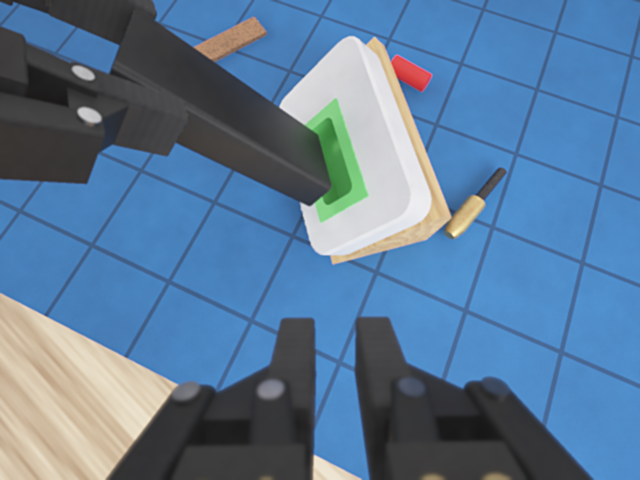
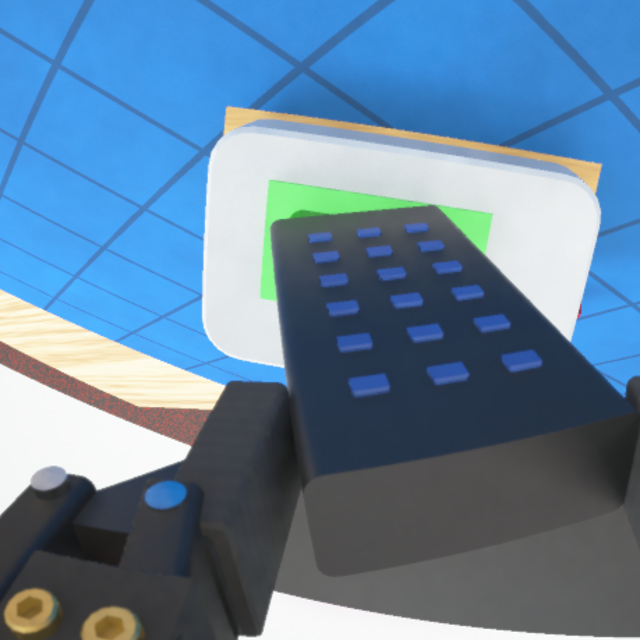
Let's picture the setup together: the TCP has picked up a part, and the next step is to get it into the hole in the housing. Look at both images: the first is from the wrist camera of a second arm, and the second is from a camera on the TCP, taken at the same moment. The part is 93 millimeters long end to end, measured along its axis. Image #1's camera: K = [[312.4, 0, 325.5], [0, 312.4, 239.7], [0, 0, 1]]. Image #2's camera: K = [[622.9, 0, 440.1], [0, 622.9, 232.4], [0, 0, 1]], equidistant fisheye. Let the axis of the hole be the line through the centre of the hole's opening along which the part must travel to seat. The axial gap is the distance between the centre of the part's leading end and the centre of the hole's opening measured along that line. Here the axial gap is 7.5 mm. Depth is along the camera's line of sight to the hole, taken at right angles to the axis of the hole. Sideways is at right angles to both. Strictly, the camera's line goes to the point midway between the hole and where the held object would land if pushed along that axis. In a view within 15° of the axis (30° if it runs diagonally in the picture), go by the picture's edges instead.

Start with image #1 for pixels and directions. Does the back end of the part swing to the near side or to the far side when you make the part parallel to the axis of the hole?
Near side

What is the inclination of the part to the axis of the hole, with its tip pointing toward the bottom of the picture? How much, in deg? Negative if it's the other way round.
12

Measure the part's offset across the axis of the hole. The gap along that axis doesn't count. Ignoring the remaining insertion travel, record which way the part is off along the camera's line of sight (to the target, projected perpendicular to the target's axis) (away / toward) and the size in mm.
Away, 1.9 mm

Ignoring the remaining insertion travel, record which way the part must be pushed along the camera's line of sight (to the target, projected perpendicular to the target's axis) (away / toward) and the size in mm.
Toward, 1.9 mm

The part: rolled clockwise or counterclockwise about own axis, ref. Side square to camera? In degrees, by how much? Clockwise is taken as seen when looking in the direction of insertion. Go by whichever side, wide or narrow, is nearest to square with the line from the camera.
Clockwise, 30 degrees

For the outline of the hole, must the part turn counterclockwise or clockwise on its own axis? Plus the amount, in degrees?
Clockwise, 10 degrees

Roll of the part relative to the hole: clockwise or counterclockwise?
Counterclockwise

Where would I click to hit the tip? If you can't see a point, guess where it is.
(313, 168)

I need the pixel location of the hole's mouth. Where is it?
(327, 161)

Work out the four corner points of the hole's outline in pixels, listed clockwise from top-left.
(304, 135), (330, 114), (354, 190), (325, 207)

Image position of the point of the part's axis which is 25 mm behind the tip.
(275, 146)

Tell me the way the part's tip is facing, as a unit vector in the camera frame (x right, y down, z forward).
[0.70, 0.28, 0.65]

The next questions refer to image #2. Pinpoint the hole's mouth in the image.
(371, 258)

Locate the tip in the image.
(358, 245)

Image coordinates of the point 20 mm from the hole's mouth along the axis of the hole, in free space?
(363, 286)

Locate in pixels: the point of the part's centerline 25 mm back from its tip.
(377, 285)

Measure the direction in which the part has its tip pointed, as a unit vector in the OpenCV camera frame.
[-0.28, -0.32, 0.90]

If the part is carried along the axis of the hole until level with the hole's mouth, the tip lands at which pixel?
(361, 237)

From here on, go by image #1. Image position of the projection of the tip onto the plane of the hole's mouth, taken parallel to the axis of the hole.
(322, 171)

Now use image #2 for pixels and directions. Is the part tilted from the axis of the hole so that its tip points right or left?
Left

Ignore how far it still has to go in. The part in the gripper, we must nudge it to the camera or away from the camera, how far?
Away from the camera, 4.8 mm.
